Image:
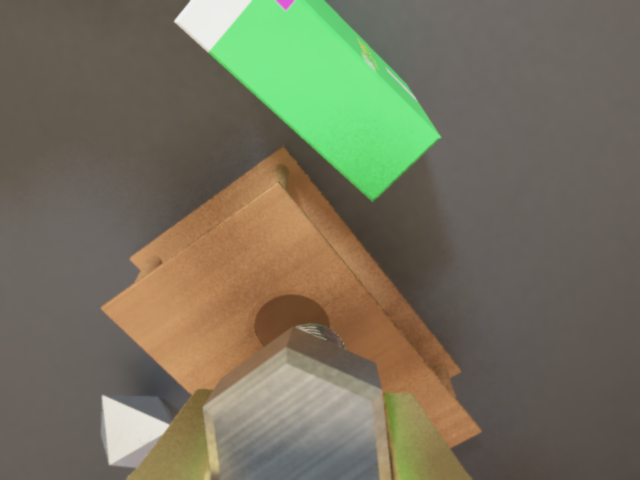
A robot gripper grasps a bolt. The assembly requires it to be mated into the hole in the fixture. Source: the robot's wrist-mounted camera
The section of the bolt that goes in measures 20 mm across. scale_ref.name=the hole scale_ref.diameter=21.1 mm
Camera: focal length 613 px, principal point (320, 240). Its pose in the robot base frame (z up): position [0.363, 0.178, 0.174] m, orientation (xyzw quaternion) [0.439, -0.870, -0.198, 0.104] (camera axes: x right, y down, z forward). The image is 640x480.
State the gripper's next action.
Swing the bolt's tail end 3 deg right and 21 deg away from the camera, pivoting on its tip. Shift the bolt 5.7 mm left and 3.6 mm toward the camera. Then push it straight in.
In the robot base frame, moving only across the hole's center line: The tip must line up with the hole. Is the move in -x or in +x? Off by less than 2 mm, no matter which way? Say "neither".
+x
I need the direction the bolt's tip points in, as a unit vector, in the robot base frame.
[-0.31, 0.19, -0.93]
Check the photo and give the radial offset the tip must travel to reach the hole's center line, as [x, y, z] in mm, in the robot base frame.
[6.4, 2.1, 0.0]
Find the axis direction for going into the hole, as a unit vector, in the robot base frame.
[0.00, 0.00, -1.00]
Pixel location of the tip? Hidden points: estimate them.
(311, 357)
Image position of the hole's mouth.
(292, 328)
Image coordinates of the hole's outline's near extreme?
(292, 296)
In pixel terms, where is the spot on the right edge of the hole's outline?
(329, 329)
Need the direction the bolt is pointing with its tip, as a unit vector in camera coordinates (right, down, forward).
[0.03, -0.08, 1.00]
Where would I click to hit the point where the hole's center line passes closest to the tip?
(291, 346)
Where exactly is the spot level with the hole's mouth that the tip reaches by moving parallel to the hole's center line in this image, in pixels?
(312, 340)
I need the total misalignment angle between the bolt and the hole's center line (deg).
21
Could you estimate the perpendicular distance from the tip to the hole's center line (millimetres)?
6.7
